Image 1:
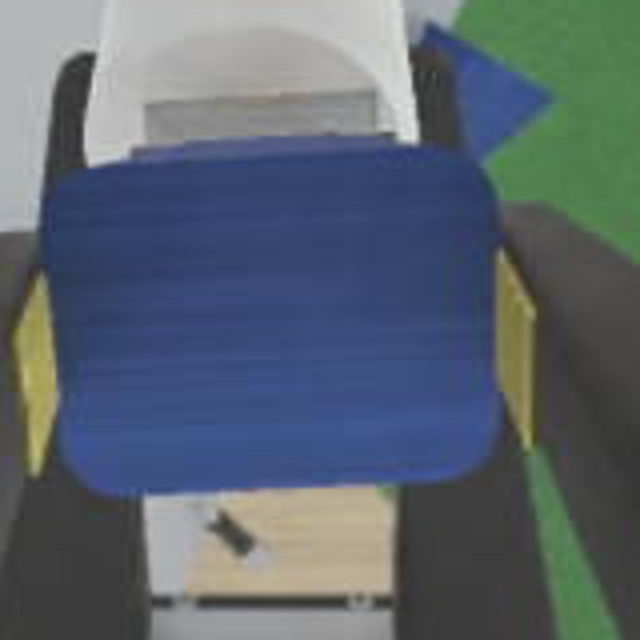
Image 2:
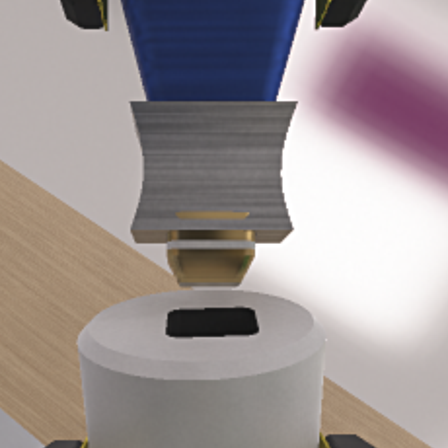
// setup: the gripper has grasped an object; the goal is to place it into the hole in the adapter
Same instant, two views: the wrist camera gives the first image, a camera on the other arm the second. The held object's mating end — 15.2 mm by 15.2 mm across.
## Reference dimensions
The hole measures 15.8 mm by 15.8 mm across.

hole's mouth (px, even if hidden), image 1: (265, 163)
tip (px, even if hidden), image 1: (262, 141)
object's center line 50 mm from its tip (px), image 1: (270, 285)
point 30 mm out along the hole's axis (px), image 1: (263, 319)
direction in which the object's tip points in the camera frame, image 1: [0.02, -0.30, 0.95]
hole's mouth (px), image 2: (211, 321)
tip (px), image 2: (209, 284)
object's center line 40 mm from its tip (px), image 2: (212, 49)
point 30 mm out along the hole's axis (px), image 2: (209, 135)
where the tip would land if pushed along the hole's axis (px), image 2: (209, 309)
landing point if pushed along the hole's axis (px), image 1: (262, 120)

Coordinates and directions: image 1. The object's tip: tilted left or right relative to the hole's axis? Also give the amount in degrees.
left, 1.2 deg

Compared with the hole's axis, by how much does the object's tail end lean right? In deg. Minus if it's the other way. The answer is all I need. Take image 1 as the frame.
1.2

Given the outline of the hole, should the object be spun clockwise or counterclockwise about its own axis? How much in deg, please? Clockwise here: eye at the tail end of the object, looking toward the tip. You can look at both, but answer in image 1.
clockwise, 1.5 deg

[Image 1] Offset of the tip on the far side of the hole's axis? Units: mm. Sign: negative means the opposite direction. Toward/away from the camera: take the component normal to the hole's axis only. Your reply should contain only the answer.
-6.7

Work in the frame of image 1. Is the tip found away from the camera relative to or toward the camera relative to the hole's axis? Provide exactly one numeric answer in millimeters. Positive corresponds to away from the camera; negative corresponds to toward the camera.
-6.7

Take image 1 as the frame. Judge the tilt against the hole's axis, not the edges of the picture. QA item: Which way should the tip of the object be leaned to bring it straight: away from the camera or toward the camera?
The tip should be leaned 20.0° toward the camera.
